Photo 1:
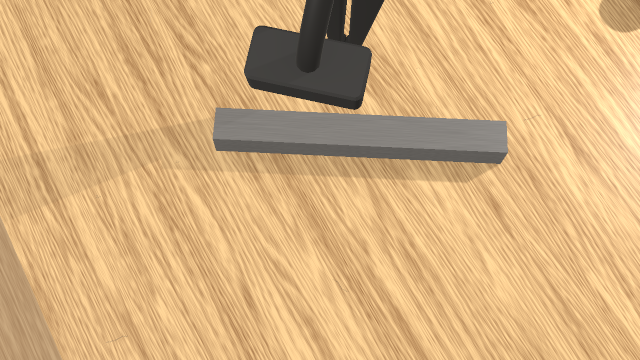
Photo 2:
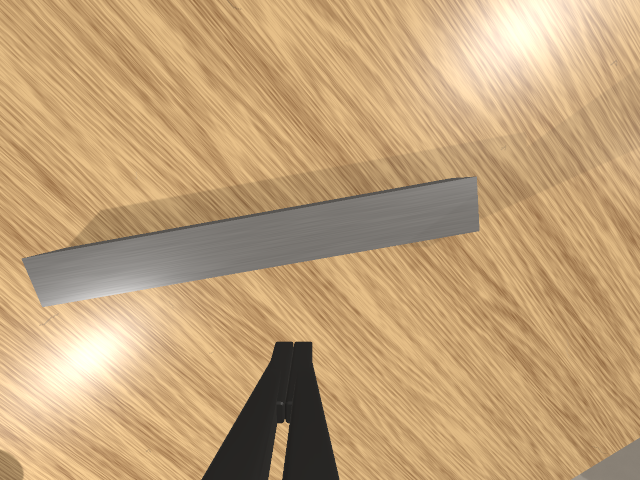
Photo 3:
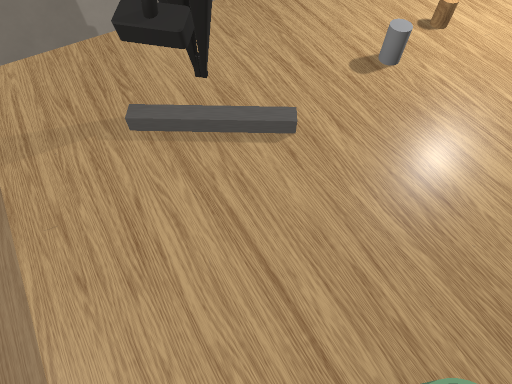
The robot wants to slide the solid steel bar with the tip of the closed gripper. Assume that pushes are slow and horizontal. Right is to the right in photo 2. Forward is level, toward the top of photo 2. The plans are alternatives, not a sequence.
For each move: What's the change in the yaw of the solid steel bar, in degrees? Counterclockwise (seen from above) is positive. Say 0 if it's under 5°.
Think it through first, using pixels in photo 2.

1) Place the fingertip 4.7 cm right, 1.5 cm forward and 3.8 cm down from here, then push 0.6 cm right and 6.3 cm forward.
Center of mass: (254, 240)
Path: (384, 282) to (402, 167)
Looking along the push, its line passes 7.2 cm right of the center of mass.
Pushing on the right turns it counterclockwise.
Answer: 18

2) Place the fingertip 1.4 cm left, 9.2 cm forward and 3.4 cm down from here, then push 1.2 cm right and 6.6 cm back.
Center of mass: (254, 240)
Path: (268, 136) to (295, 266)
Looking along the push, its line passes 1.8 cm left of the center of mass.
Pushing on the left turns it clockwise.
Answer: -19

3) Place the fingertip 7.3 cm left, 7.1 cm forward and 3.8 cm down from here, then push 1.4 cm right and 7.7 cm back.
Center of mass: (254, 240)
Path: (155, 180) to (196, 317)
Looking along the push, its line passes 4.4 cm right of the center of mass.
Pushing on the right turns it counterclockwise.
Answer: 28

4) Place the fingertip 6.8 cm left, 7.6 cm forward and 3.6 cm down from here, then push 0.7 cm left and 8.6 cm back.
Center of mass: (254, 240)
Path: (162, 170) to (169, 326)
Looking along the push, its line passes 4.8 cm right of the center of mass.
Pushing on the right turns it counterclockwise.
Answer: 27

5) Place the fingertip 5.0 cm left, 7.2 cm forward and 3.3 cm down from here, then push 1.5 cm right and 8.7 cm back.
Center of mass: (254, 240)
Path: (194, 177) to (237, 336)
Looking along the push, its line passes 2.2 cm right of the center of mass.
Pushing on the right turns it counterclockwise.
Answer: 35

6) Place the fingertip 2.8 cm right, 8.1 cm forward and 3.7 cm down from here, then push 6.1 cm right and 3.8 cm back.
Center of mass: (254, 240)
Path: (353, 160) to (465, 233)
Looking along the push, its line passes 6.1 cm left of the center of mass.
Pushing on the left turns it clockwise.
Answer: -13

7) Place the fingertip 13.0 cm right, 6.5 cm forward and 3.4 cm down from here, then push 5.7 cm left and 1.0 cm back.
Center of mass: (254, 240)
Path: (554, 193) to (440, 213)
Looking along the push, its line passes 0.3 cm left of the center of mass.
That leaves almost no lever to turn it.
Answer: 0

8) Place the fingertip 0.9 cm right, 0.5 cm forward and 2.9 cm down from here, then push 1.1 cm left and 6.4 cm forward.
Center of mass: (254, 240)
Path: (316, 307) to (292, 184)
Looking along the push, its line passes 2.5 cm right of the center of mass.
Pushing on the right turns it counterclockwise.
Answer: 21
